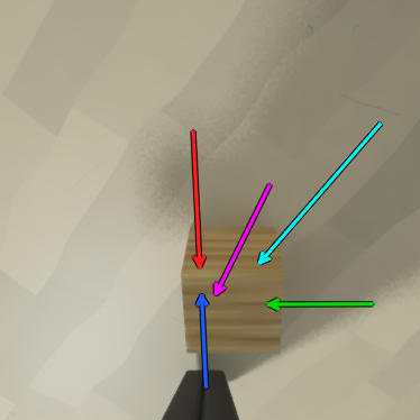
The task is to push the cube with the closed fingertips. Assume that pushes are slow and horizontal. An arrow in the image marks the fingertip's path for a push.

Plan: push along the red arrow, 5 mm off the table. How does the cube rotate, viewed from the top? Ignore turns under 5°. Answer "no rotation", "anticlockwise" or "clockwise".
anticlockwise
